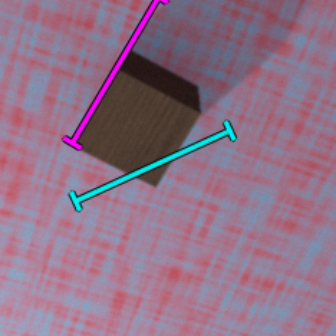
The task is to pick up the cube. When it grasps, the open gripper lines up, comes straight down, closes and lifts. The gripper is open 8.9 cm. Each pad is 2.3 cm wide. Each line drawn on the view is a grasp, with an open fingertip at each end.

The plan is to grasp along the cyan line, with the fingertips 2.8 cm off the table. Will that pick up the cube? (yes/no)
no
